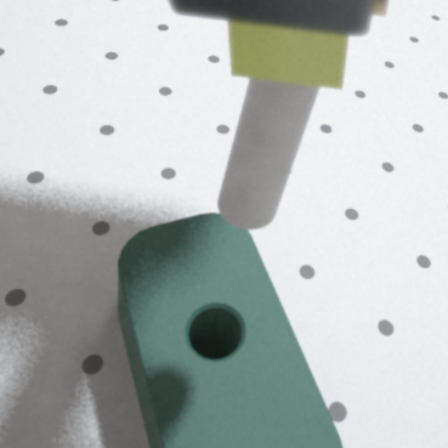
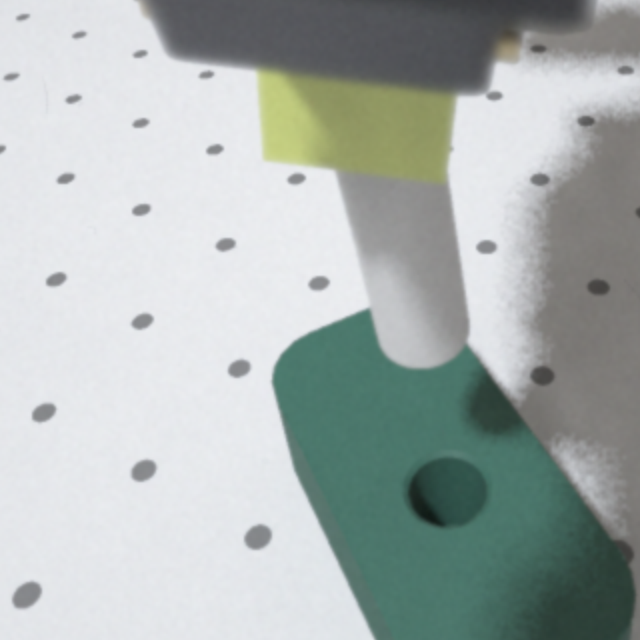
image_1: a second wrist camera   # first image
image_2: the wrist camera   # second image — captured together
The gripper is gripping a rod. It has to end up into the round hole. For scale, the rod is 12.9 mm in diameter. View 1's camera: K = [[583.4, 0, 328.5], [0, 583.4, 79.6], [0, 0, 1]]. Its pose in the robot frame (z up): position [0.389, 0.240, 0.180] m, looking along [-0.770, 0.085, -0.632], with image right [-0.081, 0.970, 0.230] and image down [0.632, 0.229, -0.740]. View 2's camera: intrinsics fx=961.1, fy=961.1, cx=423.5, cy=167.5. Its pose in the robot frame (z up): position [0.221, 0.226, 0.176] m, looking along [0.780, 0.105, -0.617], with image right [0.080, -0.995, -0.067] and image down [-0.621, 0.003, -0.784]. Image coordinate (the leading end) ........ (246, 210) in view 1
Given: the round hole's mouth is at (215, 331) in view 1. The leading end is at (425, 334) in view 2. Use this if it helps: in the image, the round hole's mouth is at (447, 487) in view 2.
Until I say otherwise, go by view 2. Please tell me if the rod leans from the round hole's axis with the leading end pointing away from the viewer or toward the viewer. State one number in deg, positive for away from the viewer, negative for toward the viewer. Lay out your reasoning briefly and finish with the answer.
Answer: If it were straight, the rod would be seen about 42° from end-on
It's seen about 37° from end-on
Its rear end leans 42 - 37 = 5° toward the viewer, so its leading end points away from the viewer
So: 5
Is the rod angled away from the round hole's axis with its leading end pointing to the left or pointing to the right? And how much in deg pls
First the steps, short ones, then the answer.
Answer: Leading end at (425, 334)
20 mm back along its center line: (406, 240)
If it were straight, that would be at (414, 227)
The difference has a component of 9.7 px to the left
At about 7.93 px/mm, that's 9.7 / 7.93 = 1.2 mm
Its rear end leans asin(1.2 / 20) = 3° that way, so its leading end points to the right
So: 3 degrees right
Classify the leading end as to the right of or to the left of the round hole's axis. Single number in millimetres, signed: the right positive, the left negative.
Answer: -1.2
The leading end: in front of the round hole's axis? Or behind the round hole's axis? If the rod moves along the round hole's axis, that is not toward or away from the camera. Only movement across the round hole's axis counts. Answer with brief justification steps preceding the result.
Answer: View 2: leading end at (425, 334), round hole at (447, 487)
View 1: leading end at (246, 210), round hole at (215, 331)
Let g be the gap along the axis, d the offset away from view 2's camera, and s the offset to the right in view 2
s ≈ -1.2 mm
In view 2 it looks 20.5 mm out along the axis: 0.55 g + 0.83 d + 0.01 s = 20.5
In view 1 it looks 24.5 mm out along the axis: 0.44 g - 0.89 d - 0.12 s = 24.5
Solving: g = 45.0 mm, d = -5.1 mm
So: In front
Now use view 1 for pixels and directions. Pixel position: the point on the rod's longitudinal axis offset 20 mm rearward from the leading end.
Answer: (266, 142)
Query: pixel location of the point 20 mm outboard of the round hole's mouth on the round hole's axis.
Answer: (225, 291)
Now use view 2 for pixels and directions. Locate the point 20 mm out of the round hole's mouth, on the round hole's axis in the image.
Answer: (440, 415)
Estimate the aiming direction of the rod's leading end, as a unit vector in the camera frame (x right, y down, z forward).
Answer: [0.12, 0.71, 0.69]
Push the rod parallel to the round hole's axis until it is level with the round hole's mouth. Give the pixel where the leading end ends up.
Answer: (443, 515)
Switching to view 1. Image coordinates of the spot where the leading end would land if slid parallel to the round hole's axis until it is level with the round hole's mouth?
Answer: (222, 312)
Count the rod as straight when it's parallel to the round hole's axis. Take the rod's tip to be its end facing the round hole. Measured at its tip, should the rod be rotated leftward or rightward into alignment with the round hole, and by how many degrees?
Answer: Rightward, 3°
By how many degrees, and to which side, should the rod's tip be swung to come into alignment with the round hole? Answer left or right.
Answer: 3 degrees, right
